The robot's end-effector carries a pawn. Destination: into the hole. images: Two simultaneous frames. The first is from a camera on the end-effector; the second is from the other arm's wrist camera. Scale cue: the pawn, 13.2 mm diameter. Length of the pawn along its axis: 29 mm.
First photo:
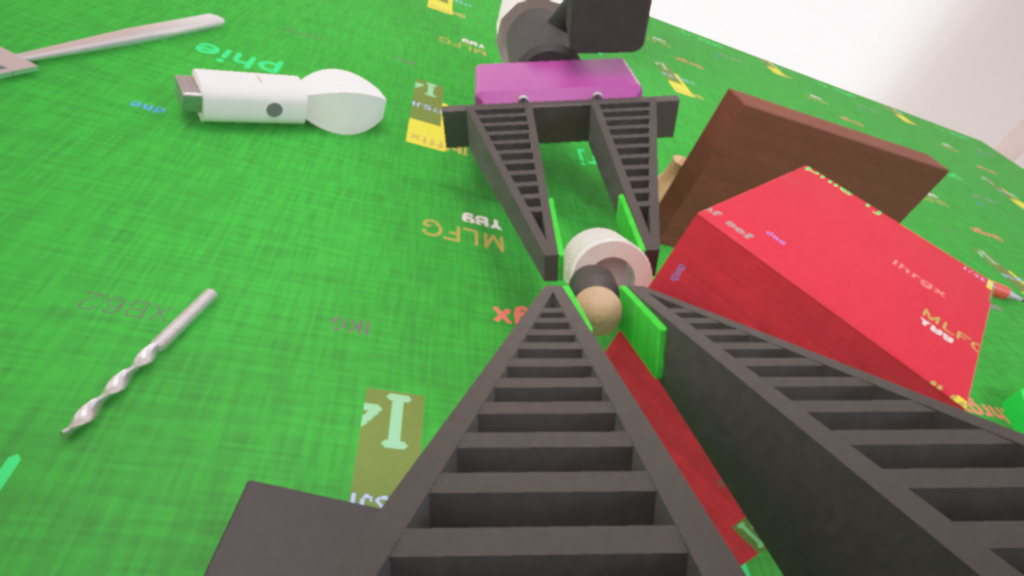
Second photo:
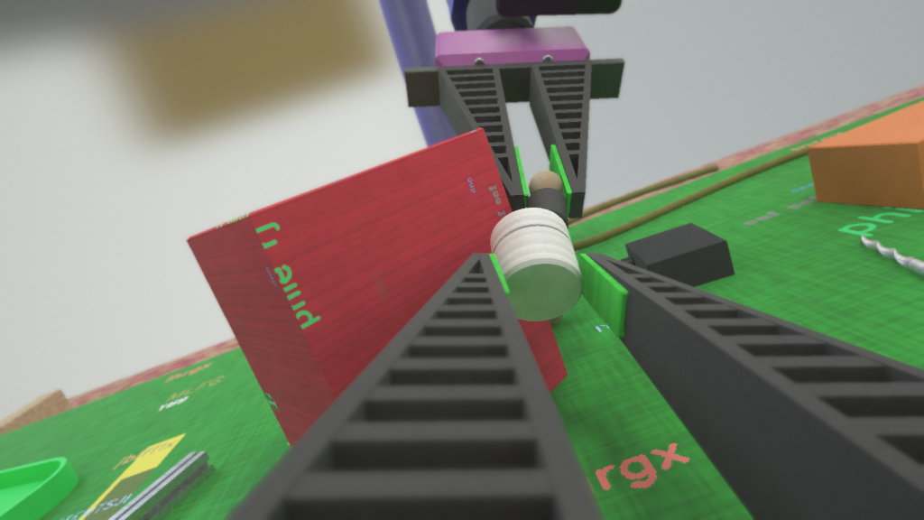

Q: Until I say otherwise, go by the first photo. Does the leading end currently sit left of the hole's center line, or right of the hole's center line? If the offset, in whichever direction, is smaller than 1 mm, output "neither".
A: Left
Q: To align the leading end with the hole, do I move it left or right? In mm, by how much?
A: Right, 6.6 mm
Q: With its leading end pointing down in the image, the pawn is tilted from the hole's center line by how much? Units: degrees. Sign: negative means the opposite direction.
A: 0
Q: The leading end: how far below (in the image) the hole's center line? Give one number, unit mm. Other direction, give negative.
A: 0.5
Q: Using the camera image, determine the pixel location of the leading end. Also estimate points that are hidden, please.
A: [592, 287]
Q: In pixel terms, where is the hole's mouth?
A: [611, 280]
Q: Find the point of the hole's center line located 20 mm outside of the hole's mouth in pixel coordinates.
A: [628, 298]
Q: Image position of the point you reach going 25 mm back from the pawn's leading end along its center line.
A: [597, 313]
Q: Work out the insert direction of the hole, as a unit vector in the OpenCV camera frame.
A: [-0.03, -0.24, 0.97]
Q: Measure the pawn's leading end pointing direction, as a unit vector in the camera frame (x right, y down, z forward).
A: [0.10, -0.24, 0.97]
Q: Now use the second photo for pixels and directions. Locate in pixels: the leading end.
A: [547, 227]
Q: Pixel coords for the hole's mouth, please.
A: [528, 238]
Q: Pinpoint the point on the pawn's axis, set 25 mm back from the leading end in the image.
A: [545, 185]
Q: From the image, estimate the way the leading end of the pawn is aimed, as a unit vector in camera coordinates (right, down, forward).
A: [-0.11, 0.65, -0.75]
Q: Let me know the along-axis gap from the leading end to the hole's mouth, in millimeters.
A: 6.0 mm
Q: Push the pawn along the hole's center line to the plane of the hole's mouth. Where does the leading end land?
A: [550, 239]
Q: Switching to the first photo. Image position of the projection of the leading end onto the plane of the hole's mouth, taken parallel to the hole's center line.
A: [588, 282]
